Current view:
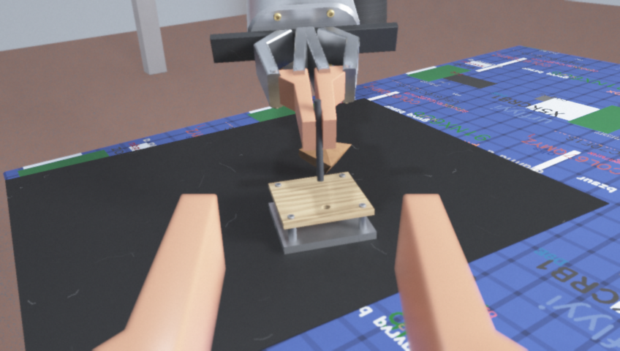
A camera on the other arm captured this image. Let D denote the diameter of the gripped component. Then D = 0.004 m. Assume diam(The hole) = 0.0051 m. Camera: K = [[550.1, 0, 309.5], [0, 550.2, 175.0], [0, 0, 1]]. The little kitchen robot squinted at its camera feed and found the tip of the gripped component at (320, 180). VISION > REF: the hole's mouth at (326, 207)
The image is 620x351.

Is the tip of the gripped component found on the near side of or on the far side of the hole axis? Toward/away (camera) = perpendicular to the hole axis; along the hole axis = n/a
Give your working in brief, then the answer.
Tip at (320, 180), hole at (326, 207)
Gap along the axis ≈ 19.3 mm
Pushed straight in, it lands at (321, 209)
Its miss has a component of 2.6 px to the near side
Scale that way ≈ 0.82 px/mm
Offset = 2.6 / 0.82 = 3.2 mm
Final answer: near side
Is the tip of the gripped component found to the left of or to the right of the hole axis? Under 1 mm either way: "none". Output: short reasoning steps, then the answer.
Tip at (320, 180), hole at (326, 207)
Gap along the axis ≈ 19.3 mm
Pushed straight in, it lands at (321, 209)
Its miss has a component of 4.3 px left
Scale that way ≈ 1.69 px/mm
Offset = 4.3 / 1.69 = 2.5 mm
Final answer: left
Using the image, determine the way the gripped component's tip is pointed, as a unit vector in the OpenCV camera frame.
[0.04, 0.90, 0.43]
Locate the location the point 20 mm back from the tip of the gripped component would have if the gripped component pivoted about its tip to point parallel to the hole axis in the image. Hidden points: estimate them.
(319, 148)
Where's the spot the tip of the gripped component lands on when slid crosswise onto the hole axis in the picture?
(324, 177)
